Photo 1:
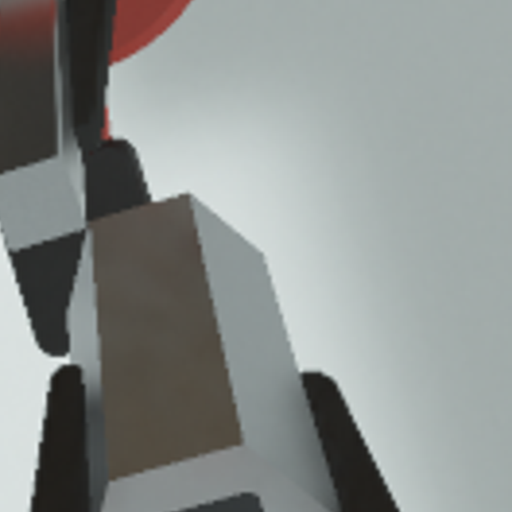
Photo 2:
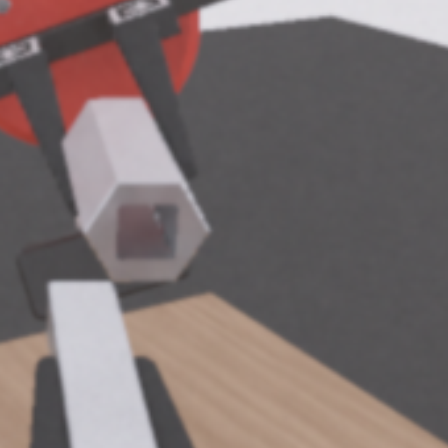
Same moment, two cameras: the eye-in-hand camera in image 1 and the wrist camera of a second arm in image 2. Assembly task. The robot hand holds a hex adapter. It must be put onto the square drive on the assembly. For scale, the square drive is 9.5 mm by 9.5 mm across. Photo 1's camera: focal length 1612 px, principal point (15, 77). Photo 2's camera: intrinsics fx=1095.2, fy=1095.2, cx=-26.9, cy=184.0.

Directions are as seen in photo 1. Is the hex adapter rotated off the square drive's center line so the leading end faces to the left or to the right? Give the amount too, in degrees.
0.0°
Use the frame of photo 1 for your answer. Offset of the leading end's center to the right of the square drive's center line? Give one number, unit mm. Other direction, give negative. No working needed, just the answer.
13.2
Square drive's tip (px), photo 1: (35, 204)
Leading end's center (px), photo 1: (165, 281)
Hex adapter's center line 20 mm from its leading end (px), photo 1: (182, 384)
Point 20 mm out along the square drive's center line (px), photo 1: (35, 285)
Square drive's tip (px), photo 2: (79, 311)
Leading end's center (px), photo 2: (146, 232)
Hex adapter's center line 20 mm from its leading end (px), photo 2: (130, 187)
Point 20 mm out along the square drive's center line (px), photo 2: (68, 253)
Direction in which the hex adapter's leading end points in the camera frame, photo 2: [0.00, 0.36, -0.93]
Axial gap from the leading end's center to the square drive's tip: 21.1 mm
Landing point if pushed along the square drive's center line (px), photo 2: (168, 290)
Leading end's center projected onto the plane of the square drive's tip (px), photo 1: (150, 196)
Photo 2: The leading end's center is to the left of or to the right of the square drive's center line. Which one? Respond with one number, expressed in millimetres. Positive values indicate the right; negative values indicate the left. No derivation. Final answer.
13.2
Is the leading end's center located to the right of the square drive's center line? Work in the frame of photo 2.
Yes
